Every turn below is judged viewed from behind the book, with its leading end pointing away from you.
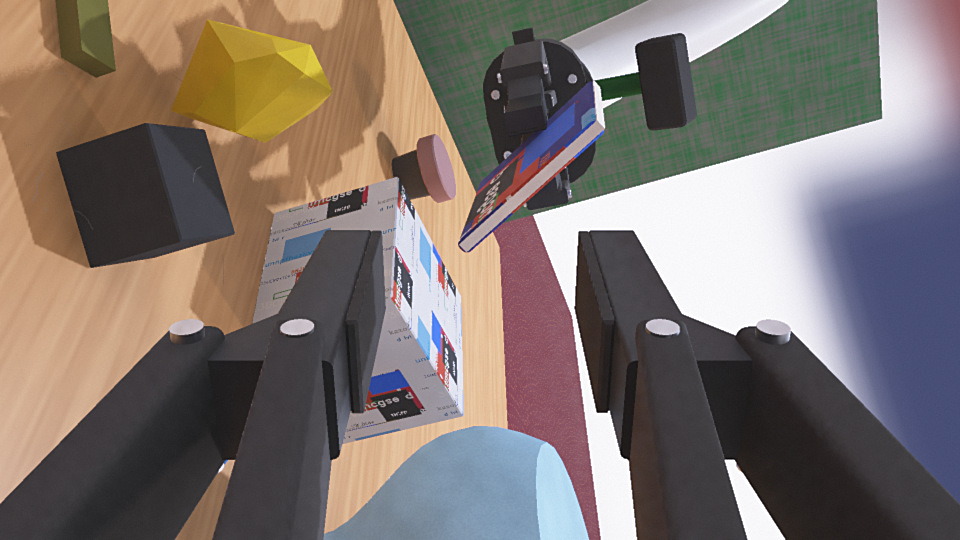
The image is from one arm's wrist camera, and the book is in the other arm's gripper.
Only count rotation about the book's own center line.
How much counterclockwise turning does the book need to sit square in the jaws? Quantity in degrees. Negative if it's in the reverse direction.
31.9
